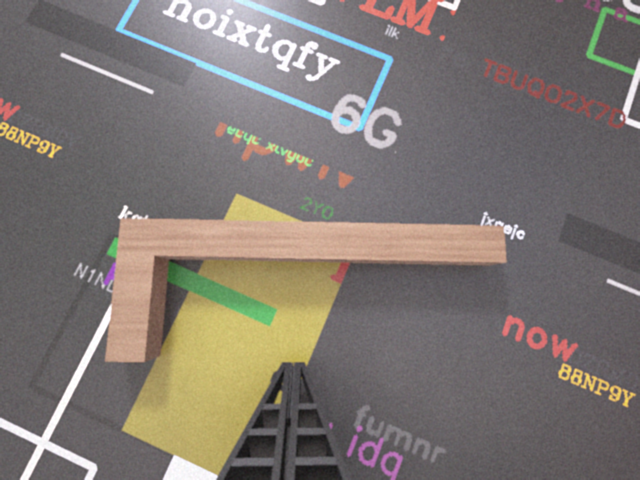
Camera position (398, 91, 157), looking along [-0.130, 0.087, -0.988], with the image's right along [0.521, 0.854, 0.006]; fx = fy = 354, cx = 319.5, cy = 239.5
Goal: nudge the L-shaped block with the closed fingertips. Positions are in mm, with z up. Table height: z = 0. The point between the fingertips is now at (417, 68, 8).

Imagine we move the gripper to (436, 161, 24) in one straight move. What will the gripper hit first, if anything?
Nothing

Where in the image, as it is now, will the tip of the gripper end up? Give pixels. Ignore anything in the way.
(530, 285)
